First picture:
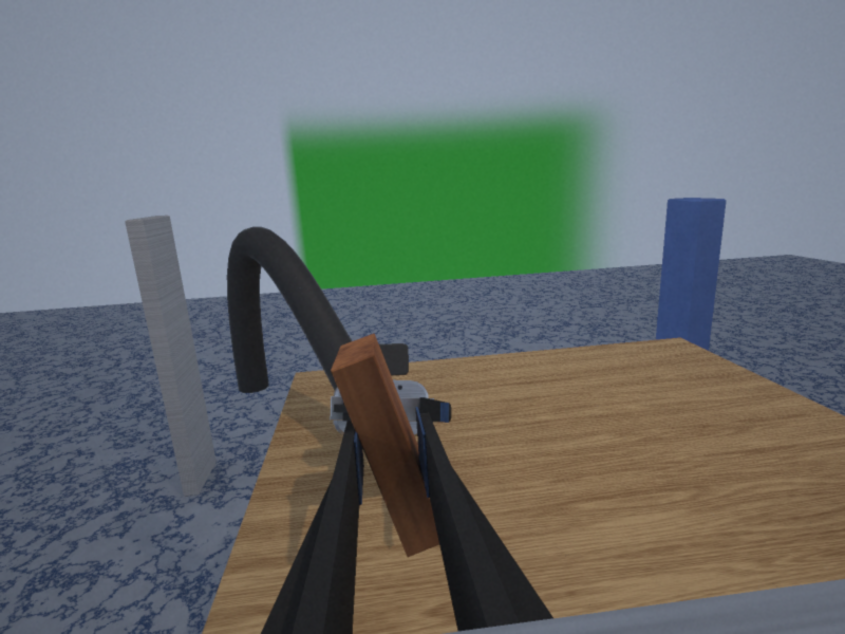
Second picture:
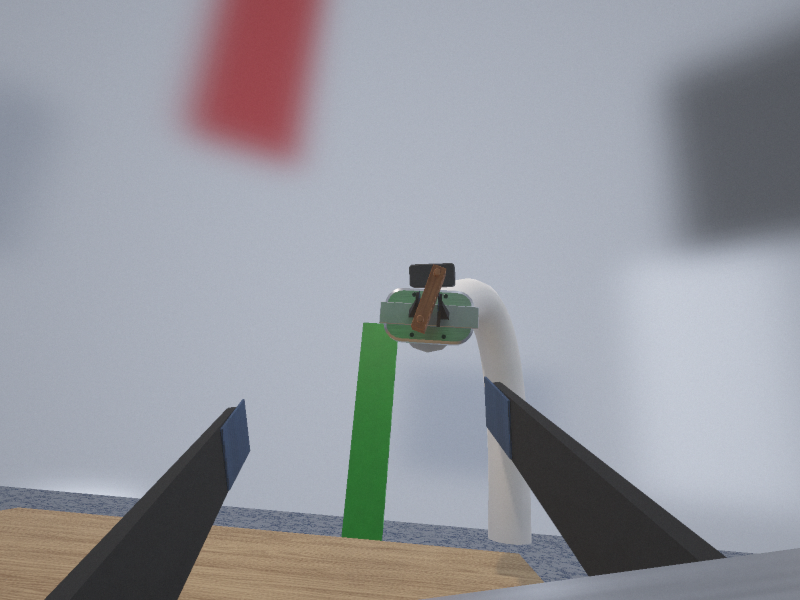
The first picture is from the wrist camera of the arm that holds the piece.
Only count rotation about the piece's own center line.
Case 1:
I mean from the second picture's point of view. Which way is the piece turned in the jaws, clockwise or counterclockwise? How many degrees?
17° clockwise

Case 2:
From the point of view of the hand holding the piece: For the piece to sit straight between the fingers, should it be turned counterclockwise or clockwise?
clockwise

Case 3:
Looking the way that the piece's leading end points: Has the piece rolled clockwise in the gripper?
no
